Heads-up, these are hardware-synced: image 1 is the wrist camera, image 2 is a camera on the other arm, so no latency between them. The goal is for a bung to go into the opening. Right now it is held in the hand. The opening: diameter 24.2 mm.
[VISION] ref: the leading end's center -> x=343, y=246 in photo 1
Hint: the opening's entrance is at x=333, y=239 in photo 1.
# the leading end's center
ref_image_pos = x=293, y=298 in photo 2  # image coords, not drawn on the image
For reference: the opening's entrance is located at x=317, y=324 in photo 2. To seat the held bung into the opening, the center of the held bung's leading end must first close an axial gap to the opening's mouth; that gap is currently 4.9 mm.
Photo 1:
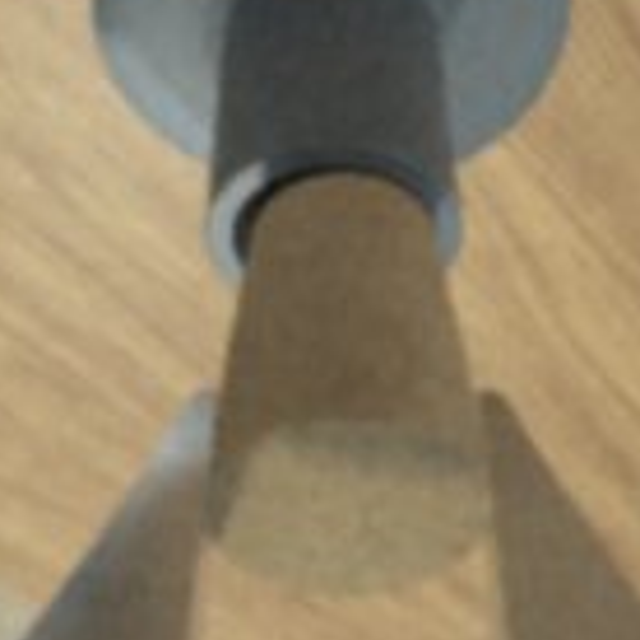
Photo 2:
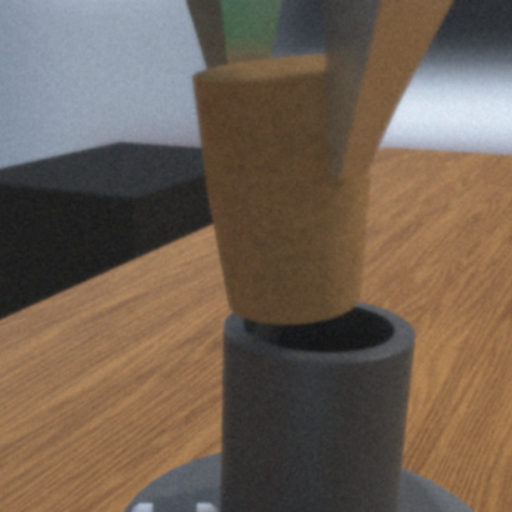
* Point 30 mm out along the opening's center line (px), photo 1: x=336, y=466
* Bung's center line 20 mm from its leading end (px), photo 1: x=346, y=382
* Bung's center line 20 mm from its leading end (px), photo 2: x=286, y=173
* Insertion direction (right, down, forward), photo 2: [0.01, 0.93, 0.36]
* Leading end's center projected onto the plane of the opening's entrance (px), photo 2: x=292, y=327
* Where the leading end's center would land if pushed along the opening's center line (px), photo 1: x=343, y=214
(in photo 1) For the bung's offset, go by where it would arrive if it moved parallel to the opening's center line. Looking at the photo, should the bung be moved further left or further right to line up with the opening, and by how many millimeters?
Further left, 1.1 mm
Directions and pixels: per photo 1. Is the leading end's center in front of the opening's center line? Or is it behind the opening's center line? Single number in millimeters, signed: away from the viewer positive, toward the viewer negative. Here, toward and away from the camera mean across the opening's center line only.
-4.2
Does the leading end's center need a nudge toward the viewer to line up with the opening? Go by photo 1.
No
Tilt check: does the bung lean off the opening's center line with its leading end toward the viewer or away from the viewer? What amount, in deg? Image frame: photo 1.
7° away
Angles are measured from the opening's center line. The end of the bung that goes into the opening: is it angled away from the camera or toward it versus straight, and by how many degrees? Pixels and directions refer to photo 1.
Away from the camera, 7°
